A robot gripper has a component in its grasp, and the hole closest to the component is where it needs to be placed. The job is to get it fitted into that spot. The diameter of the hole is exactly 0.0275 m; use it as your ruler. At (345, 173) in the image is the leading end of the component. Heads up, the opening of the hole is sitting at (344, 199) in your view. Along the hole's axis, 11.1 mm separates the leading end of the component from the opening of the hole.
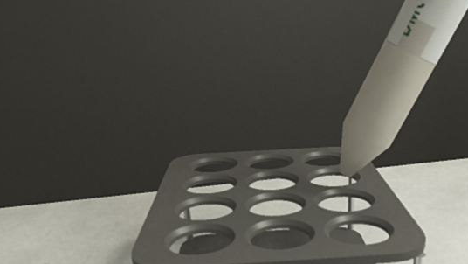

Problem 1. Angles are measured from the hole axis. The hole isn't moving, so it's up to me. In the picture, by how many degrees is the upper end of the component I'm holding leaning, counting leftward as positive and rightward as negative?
-26°

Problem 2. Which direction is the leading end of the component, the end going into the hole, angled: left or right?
left

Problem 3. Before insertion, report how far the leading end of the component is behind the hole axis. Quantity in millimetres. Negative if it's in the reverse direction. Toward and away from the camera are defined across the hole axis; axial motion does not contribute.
8.4

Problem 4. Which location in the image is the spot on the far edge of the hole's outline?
(344, 189)

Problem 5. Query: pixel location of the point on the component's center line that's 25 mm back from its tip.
(367, 131)

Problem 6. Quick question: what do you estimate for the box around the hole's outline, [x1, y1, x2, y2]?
[317, 189, 371, 209]

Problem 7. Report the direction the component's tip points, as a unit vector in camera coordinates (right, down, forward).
[-0.40, 0.82, 0.41]

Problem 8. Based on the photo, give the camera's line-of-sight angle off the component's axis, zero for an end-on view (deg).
72°

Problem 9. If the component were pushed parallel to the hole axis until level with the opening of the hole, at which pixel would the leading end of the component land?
(345, 193)

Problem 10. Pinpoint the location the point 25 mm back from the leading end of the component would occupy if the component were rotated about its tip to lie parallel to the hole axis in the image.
(346, 126)
